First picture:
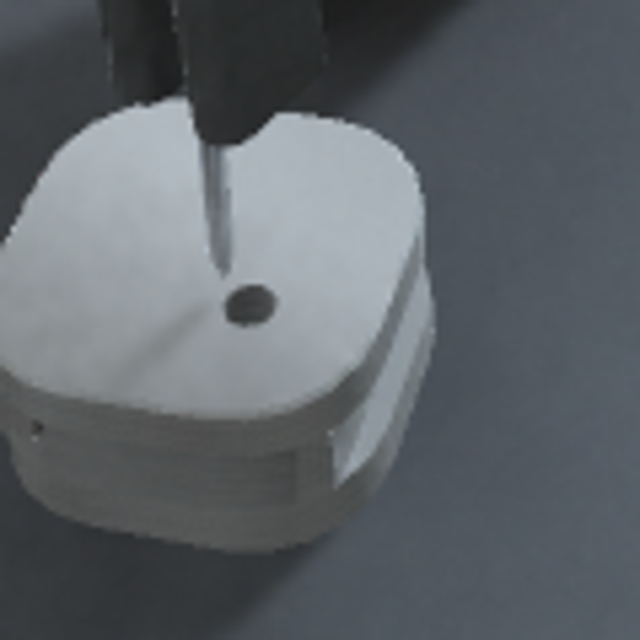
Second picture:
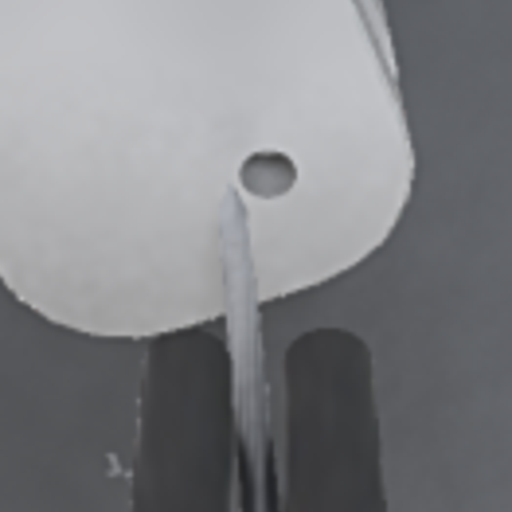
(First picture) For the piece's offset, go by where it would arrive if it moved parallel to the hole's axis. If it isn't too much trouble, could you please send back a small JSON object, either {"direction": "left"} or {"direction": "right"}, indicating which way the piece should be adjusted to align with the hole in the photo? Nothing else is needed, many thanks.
{"direction": "right"}
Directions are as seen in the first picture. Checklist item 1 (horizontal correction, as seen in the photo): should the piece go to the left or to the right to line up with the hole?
Right
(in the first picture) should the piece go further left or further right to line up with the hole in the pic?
further right
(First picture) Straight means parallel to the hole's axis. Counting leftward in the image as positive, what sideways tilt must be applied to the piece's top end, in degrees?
2.4°
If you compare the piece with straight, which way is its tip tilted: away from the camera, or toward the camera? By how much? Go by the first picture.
Away from the camera, 2.4 degrees
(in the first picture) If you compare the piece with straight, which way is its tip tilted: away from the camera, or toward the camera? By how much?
Away from the camera, 2.4 degrees
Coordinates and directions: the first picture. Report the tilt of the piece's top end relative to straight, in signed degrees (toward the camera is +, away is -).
+2.4°
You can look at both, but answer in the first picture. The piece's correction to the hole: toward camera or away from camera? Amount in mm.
Toward camera, 2.1 mm.
